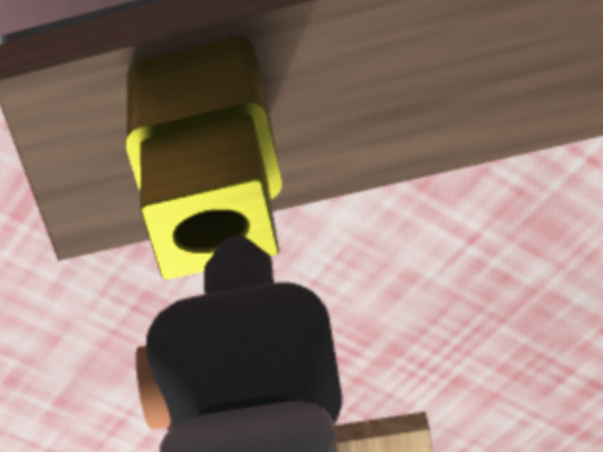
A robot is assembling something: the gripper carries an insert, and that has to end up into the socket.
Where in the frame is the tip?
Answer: [235, 242]
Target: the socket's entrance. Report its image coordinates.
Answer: [210, 231]
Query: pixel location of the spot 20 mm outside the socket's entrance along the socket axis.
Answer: [218, 315]
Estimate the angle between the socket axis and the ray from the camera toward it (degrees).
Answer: 33
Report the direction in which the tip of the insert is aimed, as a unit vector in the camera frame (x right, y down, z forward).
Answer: [0.03, -0.62, 0.79]
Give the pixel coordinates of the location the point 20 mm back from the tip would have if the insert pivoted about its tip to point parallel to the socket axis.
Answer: [246, 332]
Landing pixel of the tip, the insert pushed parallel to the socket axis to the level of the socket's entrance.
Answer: [231, 205]
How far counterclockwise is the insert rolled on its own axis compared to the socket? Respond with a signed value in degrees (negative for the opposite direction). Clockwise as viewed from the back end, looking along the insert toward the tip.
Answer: -3
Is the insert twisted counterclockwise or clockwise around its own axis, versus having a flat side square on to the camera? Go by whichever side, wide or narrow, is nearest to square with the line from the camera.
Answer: counterclockwise
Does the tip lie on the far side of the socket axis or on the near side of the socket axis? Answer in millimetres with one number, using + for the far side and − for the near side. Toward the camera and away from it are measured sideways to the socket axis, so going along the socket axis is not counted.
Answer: -3.9
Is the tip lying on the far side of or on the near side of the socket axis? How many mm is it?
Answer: 3.9 mm to the near side
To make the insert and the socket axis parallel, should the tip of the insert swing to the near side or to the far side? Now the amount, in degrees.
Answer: 1 deg to the near side
